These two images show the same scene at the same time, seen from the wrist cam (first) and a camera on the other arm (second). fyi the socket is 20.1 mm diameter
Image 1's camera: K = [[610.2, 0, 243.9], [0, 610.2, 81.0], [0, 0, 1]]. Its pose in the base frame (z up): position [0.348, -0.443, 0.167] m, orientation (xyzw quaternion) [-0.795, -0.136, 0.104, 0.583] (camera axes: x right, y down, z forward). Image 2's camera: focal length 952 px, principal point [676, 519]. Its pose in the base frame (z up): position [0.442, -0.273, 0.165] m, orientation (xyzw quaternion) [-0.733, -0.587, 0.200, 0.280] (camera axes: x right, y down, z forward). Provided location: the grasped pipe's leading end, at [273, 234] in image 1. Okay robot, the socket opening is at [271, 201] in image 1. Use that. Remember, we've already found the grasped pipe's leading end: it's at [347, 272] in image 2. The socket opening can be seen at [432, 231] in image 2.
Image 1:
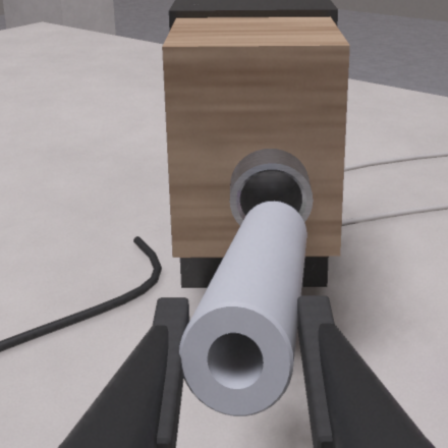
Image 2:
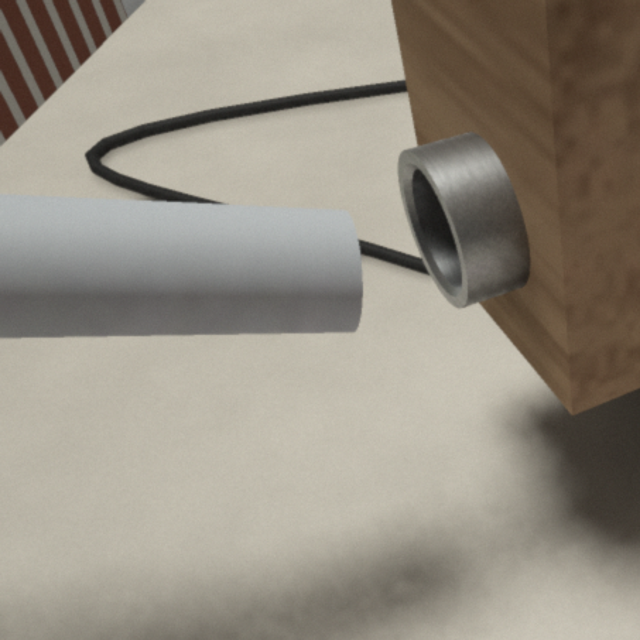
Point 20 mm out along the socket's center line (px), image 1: [274, 235]
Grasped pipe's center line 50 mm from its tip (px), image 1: [254, 296]
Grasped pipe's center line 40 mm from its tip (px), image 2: [58, 268]
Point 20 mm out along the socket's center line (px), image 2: [315, 268]
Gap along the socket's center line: 15.2 mm
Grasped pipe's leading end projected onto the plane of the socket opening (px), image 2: [434, 244]
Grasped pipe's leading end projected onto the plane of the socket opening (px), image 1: [271, 208]
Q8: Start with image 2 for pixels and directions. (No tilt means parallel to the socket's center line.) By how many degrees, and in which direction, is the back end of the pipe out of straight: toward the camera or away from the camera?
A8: 3°, toward the camera
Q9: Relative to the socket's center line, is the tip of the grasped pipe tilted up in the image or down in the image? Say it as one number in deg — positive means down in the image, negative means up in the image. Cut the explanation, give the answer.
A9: 18
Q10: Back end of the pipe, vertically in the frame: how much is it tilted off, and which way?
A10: 18°, up
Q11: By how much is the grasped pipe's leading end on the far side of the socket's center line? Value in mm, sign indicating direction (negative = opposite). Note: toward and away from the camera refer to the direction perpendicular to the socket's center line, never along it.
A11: 1.4
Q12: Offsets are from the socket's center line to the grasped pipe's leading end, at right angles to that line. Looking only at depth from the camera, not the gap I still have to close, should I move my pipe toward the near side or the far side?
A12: Toward the near side.
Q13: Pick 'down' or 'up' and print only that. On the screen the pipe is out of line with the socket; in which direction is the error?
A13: down
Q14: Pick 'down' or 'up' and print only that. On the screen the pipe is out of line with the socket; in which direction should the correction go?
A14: up
